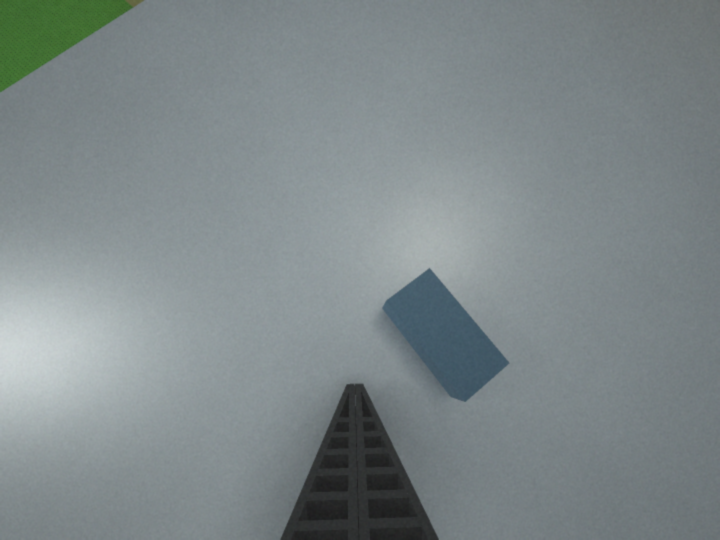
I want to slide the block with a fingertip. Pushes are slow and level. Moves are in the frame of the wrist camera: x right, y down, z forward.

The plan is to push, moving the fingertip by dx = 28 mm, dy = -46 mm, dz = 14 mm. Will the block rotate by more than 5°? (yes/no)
yes

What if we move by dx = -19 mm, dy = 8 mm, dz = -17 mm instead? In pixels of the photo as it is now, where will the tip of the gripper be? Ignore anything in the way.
(307, 437)

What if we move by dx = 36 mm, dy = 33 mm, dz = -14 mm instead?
(440, 493)
